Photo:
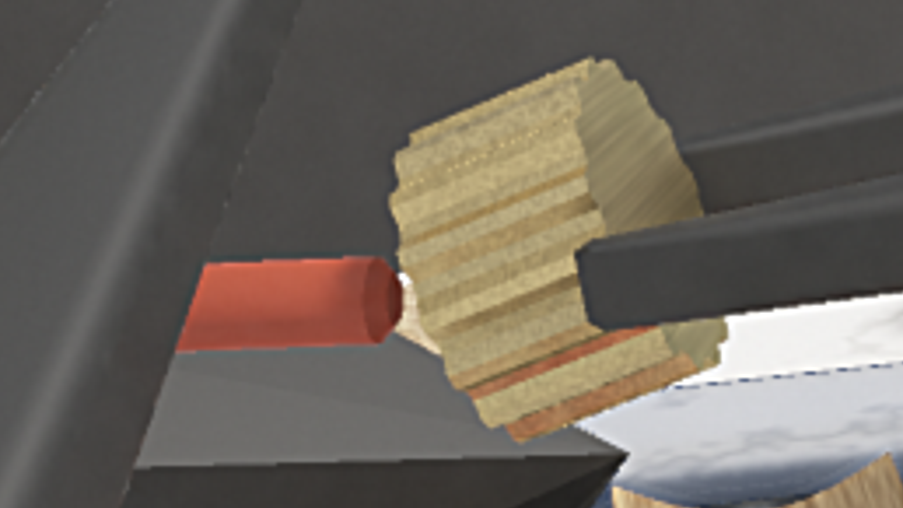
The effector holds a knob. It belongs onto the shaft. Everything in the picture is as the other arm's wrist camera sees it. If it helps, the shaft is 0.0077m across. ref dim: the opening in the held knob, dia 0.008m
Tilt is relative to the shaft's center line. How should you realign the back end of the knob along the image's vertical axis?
Tilt it down

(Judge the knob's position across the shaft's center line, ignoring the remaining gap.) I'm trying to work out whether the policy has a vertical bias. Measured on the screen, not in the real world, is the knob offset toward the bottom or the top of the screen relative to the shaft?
Top

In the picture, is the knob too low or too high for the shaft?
It's too high in the picture.

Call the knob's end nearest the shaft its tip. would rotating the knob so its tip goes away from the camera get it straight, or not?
no

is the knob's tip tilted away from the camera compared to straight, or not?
yes
